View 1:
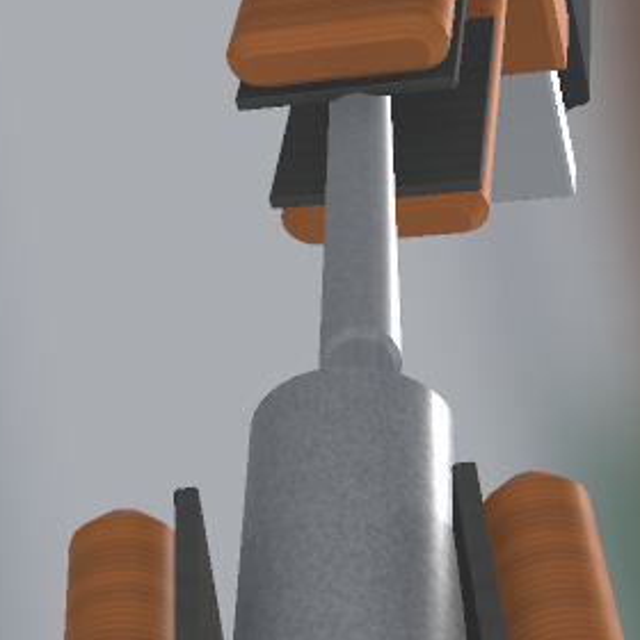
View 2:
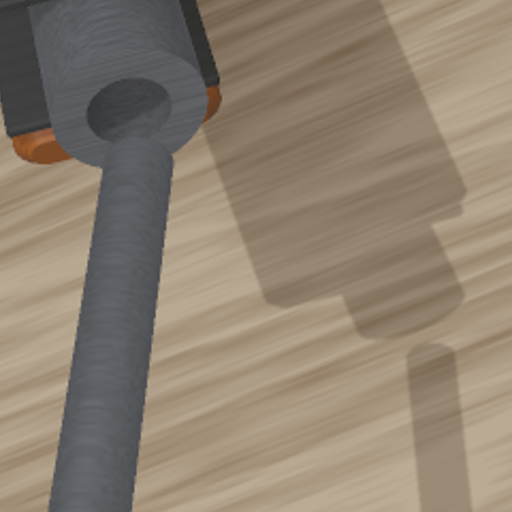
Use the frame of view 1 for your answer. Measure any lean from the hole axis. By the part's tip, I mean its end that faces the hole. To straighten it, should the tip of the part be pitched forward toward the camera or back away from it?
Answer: The tip should be pitched back away from the camera.
